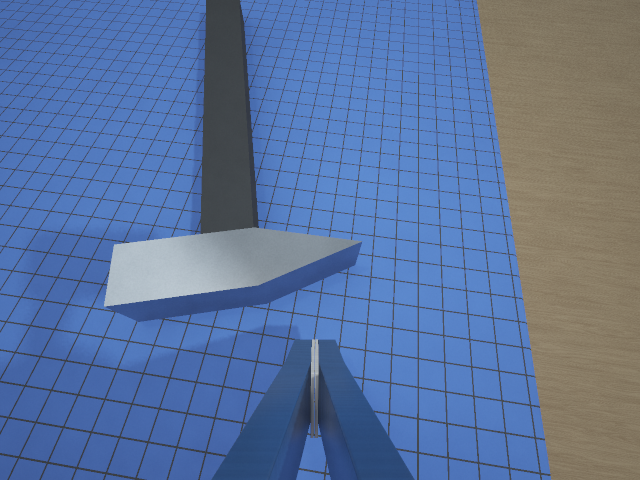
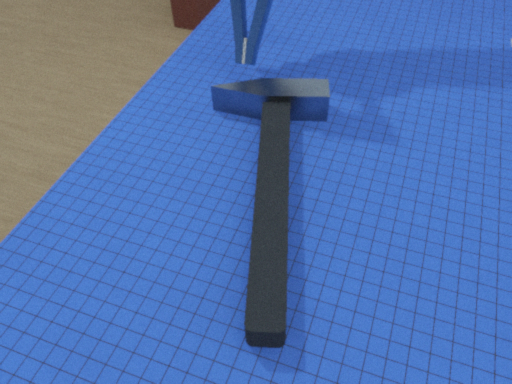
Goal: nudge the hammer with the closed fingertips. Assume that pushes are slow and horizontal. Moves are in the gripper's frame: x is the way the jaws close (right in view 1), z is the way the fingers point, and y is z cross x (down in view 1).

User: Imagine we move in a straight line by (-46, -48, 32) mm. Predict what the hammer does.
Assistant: It slides along with almost no turn.
